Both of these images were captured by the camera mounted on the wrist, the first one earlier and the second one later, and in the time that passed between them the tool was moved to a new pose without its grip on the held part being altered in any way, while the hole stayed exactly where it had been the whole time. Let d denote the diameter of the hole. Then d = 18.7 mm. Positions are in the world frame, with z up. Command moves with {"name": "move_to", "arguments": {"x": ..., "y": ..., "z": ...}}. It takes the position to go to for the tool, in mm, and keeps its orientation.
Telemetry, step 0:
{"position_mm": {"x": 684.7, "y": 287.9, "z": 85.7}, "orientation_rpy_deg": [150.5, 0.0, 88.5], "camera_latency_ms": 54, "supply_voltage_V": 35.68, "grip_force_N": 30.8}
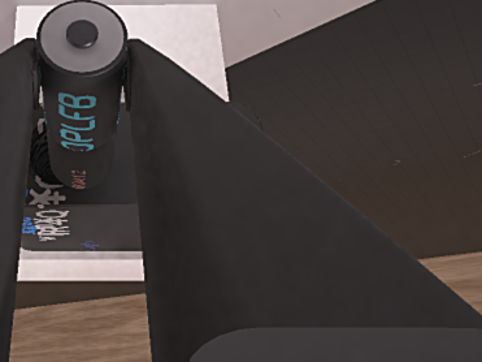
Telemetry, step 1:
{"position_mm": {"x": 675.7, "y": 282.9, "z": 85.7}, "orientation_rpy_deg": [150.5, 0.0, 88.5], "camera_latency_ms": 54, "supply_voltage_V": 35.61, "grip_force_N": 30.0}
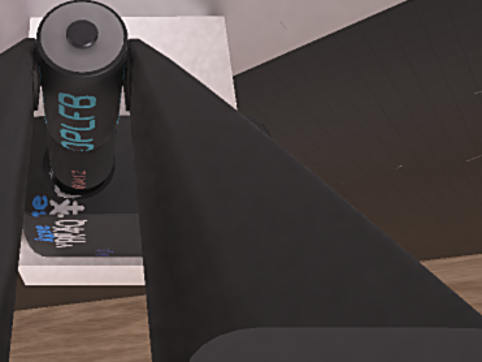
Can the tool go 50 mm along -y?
{"name": "move_to", "arguments": {"x": 675.7, "y": 232.9, "z": 85.7}}
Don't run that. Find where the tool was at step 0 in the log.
{"x": 684.7, "y": 287.9, "z": 85.7}
